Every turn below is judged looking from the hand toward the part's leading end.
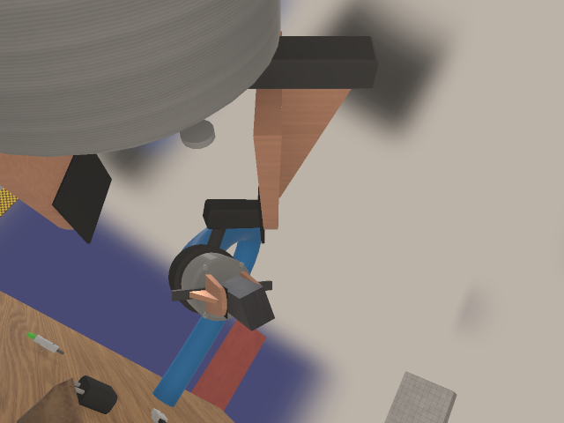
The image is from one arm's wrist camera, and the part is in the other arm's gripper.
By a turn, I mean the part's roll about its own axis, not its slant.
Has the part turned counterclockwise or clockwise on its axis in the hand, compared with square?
clockwise
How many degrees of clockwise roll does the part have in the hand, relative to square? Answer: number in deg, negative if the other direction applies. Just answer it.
20
